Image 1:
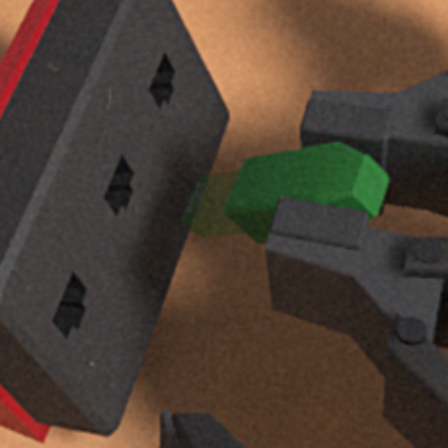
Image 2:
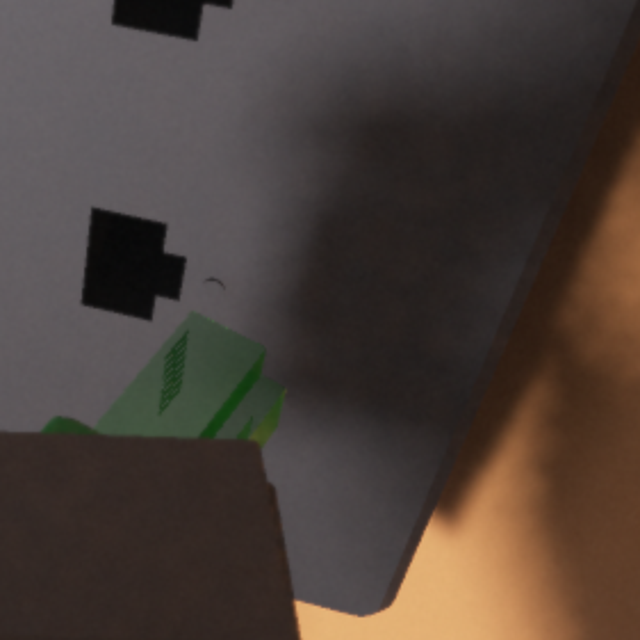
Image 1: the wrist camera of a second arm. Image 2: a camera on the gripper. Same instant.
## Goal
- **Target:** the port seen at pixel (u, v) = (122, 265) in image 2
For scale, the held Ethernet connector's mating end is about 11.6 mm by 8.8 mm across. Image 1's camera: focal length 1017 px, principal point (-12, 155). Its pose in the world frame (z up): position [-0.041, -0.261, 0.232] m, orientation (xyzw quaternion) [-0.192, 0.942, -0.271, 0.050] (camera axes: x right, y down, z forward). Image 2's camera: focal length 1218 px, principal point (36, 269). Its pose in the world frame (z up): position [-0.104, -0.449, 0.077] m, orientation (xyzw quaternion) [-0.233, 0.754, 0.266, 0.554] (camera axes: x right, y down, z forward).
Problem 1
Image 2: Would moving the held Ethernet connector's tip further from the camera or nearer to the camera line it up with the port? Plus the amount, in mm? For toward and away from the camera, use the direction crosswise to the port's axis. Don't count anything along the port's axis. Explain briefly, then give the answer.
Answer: Image 2: tip at (222, 374), port at (122, 265)
Image 1: tip at (199, 207), port at (119, 185)
Let g be the gap along the axis, d the offset away from image 2's camera, and s the offset to the right in image 2
s ≈ 10.9 mm
In image 2 it looks 5.6 mm out along the axis: 0.66 g + 0.75 d - 0.05 s = 5.6
In image 1 it looks 17.3 mm out along the axis: 0.86 g - 0.34 d + 0.38 s = 17.3
Solving: g = 13.8 mm, d = -3.9 mm
=> 3.9 mm further
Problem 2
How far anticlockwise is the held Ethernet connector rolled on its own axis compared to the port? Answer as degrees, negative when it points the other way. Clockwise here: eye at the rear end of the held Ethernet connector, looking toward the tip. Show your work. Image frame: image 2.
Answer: Across its tip, its midline runs from (175, 350) to (270, 399)
Matched to the port, that would run from (176, 349) to (270, 400)
So it's rolled about 1° anticlockwise
=> +1
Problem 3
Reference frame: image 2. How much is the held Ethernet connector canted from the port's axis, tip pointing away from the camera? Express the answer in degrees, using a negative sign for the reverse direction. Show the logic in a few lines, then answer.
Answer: If it were straight, the held Ethernet connector would be seen about 45° from end-on
It's seen about 53° from end-on
Its rear end leans 53 - 45 = 8° further from the camera, so its tip points nearer to the camera
=> -8
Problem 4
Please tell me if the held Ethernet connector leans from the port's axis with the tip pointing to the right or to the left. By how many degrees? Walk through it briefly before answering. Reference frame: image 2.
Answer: Tip at (222, 374)
10 mm back along its center line: (157, 457)
If it were straight, that would be at (200, 466)
The difference has a component of 43.4 px to the left
At about 13.34 px/mm, that's 43.4 / 13.34 = 3.3 mm
Its rear end leans asin(3.3 / 10) = 19° that way, so its tip points to the right
=> 19 degrees right
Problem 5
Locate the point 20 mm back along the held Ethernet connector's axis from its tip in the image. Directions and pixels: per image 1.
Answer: (270, 198)
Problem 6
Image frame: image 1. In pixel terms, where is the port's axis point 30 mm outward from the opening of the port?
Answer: (250, 188)
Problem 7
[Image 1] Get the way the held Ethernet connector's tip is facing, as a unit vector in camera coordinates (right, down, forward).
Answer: [-0.54, 0.13, 0.83]
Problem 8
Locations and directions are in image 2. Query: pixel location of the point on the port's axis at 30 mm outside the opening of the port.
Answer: (33, 516)
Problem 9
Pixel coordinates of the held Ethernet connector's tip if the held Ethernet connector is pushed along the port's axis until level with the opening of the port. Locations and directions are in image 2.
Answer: (247, 268)
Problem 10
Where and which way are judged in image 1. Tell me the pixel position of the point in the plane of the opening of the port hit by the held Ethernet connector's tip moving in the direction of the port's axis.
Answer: (143, 204)
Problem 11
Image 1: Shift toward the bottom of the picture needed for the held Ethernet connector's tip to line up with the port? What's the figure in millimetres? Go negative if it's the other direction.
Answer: -4.2
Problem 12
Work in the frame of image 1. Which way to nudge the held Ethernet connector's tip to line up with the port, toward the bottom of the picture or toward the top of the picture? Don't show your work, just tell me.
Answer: up
